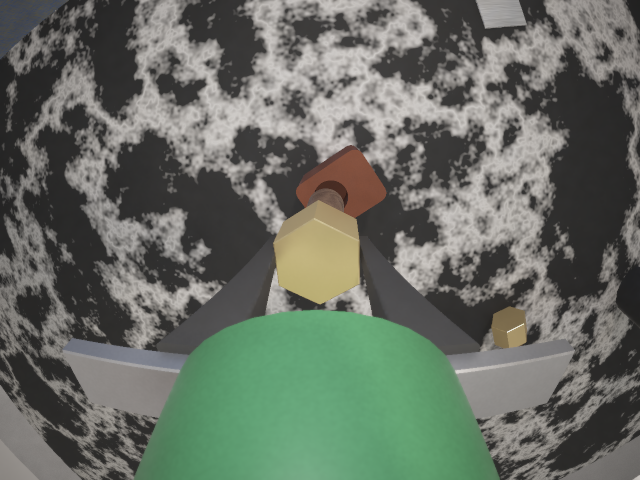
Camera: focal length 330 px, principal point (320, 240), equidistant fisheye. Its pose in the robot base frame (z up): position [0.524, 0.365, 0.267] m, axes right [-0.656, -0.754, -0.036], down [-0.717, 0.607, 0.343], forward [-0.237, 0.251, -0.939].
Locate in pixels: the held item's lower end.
(325, 205)
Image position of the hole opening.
(330, 197)
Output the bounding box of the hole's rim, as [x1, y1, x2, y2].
[313, 180, 348, 213]
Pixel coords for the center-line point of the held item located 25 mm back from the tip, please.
(324, 218)
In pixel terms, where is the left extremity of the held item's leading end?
(308, 205)
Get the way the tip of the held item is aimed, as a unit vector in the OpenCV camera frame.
[0.06, -0.38, 0.92]
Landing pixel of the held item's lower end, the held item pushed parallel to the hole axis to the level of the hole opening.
(326, 201)
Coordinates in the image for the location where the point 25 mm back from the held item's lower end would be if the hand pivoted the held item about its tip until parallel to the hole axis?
(325, 216)
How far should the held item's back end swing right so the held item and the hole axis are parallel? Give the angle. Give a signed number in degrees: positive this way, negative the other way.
1
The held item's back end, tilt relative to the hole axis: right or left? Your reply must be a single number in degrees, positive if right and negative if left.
-1
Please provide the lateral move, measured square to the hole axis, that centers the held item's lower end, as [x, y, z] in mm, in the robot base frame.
[0.2, -4.4, 0.0]
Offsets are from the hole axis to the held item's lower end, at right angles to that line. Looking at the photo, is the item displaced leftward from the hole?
Yes
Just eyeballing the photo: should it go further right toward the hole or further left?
It should go further right.
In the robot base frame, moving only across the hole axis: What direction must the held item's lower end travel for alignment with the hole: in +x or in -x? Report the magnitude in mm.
0 mm
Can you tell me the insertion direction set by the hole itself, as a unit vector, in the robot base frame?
[0.00, 0.00, -1.00]
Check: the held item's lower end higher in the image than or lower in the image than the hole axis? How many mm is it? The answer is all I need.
3 mm lower
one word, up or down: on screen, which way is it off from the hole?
down
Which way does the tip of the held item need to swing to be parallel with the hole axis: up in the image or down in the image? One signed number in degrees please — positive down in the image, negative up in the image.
2
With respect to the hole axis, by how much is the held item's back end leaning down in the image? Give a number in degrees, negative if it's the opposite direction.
2
